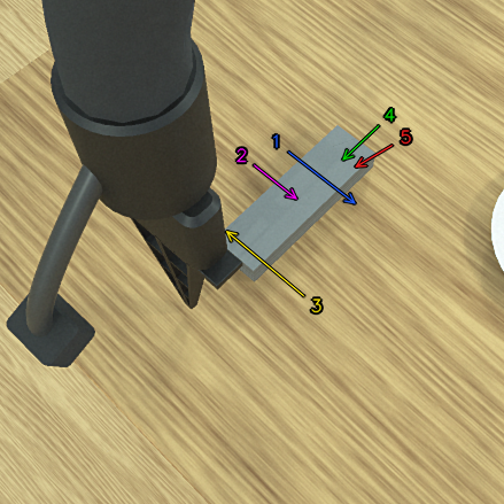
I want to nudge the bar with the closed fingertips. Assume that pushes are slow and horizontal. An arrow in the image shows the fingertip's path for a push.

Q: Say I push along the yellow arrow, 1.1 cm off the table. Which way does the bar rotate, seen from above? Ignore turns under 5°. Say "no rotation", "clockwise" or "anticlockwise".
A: clockwise
